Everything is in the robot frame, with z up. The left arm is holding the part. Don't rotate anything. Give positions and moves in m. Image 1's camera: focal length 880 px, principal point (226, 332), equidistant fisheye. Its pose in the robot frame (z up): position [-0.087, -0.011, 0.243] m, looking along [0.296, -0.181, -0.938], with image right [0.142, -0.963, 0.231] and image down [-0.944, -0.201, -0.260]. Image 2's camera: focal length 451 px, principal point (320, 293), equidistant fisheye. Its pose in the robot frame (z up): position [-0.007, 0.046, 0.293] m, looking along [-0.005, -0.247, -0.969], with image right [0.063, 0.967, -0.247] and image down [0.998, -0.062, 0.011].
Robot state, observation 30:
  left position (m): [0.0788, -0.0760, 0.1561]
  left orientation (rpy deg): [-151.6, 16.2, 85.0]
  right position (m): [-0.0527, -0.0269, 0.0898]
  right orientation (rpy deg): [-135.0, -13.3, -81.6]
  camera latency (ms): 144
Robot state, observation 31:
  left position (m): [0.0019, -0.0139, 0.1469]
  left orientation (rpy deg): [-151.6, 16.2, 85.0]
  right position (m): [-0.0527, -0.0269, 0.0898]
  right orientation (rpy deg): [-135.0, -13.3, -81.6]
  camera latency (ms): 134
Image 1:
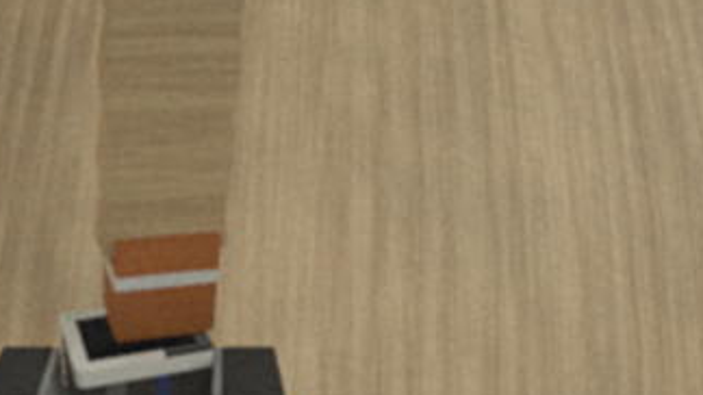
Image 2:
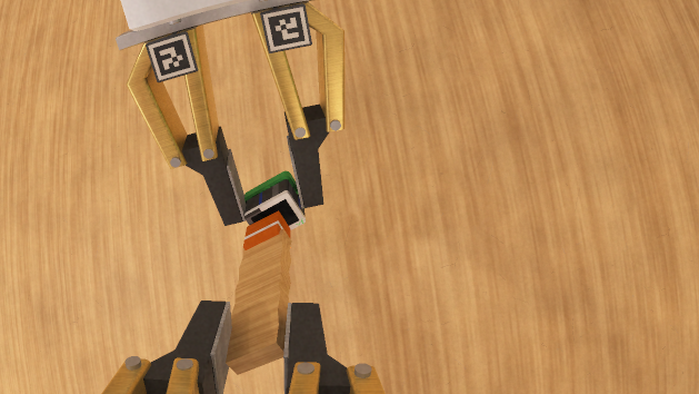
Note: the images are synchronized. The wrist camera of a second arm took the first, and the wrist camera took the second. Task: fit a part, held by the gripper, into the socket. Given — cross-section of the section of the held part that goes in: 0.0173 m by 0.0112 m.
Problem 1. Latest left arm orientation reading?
[-151.6, 16.2, 85.0]
